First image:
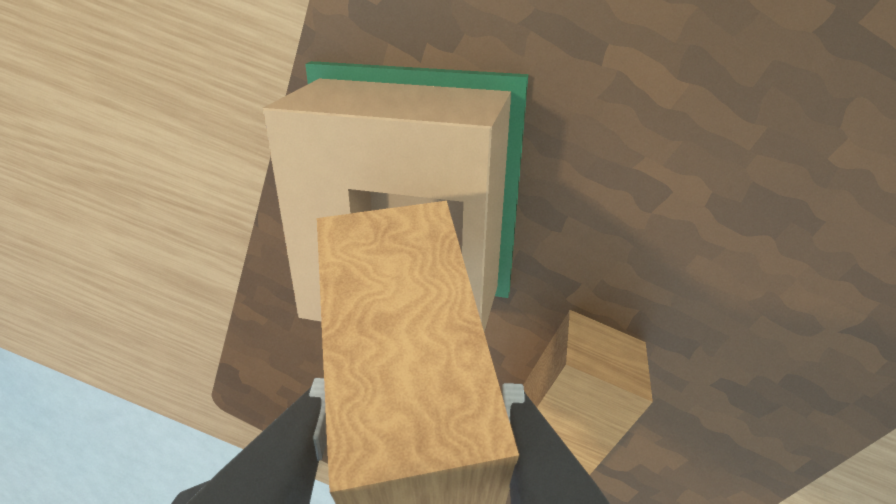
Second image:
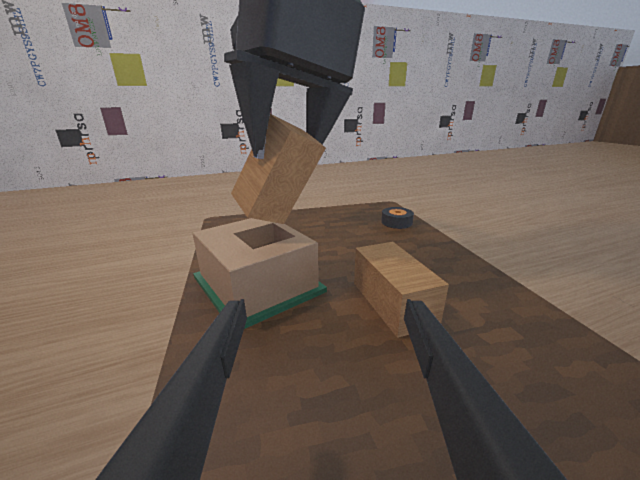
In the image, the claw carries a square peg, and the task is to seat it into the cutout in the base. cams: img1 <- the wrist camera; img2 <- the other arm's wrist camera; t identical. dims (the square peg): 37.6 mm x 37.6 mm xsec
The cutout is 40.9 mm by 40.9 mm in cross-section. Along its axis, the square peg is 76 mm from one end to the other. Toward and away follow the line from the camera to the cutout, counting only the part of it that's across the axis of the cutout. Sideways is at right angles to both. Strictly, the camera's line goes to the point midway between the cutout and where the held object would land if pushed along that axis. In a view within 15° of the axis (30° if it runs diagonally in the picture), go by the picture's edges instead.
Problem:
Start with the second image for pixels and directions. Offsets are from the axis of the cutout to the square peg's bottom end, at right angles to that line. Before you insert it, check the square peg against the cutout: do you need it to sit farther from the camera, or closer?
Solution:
Closer
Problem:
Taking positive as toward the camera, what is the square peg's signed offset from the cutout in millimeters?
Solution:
-9.7 mm
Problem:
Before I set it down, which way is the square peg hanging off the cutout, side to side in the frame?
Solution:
Left
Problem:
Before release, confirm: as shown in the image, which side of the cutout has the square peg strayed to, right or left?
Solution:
Left
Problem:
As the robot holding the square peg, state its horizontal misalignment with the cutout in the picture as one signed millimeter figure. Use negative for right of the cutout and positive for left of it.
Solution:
+3.5 mm
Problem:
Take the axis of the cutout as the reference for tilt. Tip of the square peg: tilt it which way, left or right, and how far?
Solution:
30° to the right
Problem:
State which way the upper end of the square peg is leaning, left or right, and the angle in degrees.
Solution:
Right, 30 degrees
